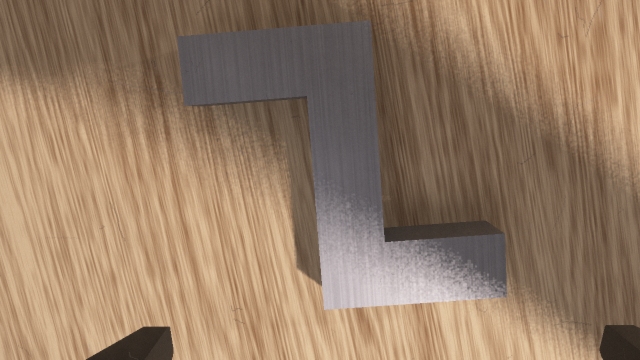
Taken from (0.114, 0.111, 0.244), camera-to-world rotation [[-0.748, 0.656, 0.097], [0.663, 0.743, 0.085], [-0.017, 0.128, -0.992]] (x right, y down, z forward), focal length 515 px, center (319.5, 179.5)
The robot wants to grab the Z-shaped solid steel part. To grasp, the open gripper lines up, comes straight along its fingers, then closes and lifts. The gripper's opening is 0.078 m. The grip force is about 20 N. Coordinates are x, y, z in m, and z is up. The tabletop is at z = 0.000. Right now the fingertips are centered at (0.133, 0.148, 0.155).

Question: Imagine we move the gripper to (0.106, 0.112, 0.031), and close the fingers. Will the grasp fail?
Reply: Yes.

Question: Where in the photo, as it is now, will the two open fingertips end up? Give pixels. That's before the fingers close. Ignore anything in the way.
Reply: (249, 103) and (440, 101)
